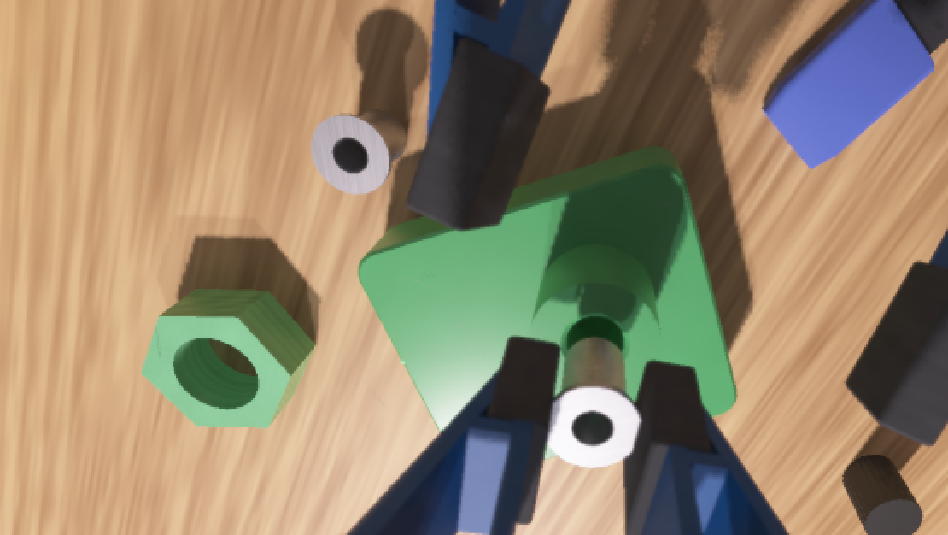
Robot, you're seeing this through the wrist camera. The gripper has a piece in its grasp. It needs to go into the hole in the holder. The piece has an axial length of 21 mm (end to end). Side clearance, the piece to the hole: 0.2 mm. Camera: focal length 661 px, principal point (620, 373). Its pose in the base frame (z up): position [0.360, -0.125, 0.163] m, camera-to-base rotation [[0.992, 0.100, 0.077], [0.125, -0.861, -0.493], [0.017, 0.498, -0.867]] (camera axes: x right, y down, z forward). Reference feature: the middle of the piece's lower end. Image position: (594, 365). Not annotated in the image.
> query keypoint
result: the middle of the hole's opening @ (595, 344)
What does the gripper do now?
It's lined up and straight, so slide it straight in.

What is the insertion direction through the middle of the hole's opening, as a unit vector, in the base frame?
[0.00, 0.00, -1.00]

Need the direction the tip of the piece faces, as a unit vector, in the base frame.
[0.00, 0.00, -1.00]

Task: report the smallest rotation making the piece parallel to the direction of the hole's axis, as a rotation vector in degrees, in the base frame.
[0, 0, 0]
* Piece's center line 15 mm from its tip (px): (593, 407)
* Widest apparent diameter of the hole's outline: 59 px
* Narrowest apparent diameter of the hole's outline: 52 px
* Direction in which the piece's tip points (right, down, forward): [-0.02, -0.50, 0.87]

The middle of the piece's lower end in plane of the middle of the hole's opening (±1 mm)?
No
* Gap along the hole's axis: 8.2 mm
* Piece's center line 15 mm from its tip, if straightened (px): (592, 407)
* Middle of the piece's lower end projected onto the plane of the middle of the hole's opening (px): (595, 345)
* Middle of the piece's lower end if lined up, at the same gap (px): (594, 364)
